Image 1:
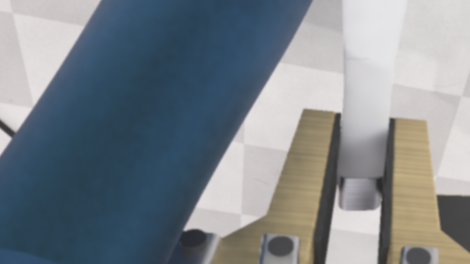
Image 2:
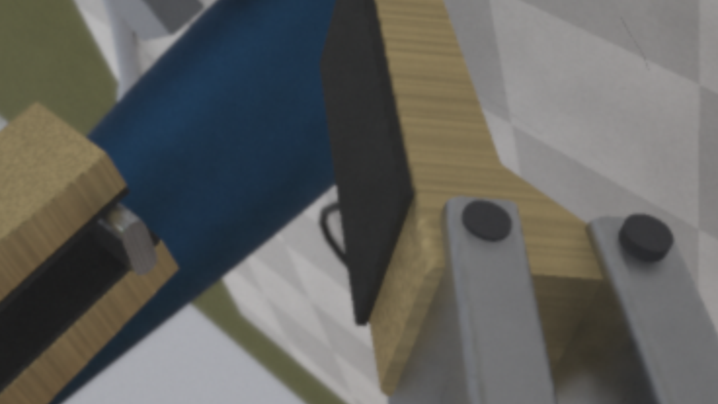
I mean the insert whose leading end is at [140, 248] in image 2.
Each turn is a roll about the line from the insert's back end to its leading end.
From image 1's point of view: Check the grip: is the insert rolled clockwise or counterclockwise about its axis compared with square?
Counterclockwise

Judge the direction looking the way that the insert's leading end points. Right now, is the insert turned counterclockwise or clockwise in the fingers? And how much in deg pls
8 degrees counterclockwise

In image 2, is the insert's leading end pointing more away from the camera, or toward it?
Toward

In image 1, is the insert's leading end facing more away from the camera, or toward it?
Away

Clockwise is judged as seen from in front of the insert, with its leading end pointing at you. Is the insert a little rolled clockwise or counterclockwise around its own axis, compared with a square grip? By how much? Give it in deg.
8 degrees clockwise
